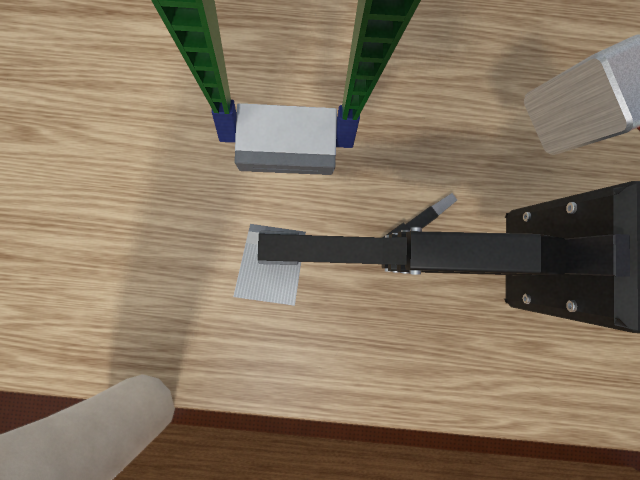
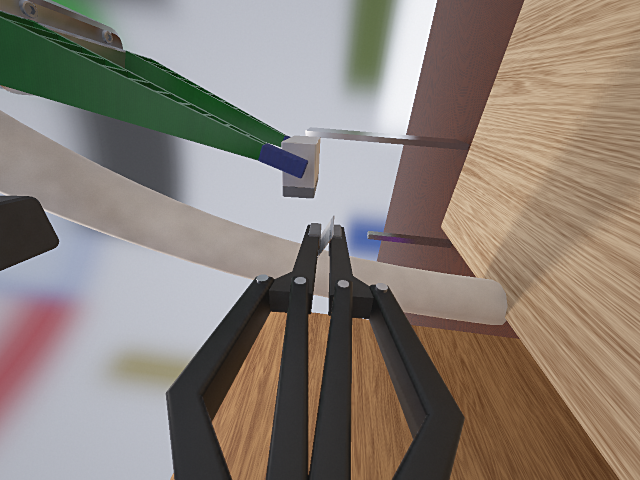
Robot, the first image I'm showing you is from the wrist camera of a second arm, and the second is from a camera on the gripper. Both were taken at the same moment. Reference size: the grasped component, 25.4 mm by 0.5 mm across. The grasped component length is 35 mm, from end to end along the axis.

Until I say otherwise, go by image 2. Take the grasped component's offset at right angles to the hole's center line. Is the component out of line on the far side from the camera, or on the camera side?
On the far side from the camera, 2.4 mm.
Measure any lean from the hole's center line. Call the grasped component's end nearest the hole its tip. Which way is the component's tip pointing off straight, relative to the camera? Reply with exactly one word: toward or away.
toward
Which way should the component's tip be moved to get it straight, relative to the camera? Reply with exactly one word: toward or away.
away
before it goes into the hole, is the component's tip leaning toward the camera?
yes
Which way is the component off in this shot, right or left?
It's off to the right.
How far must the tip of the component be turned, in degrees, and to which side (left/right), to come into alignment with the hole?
26 degrees, left
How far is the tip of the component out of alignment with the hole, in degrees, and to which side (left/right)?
26 degrees, right
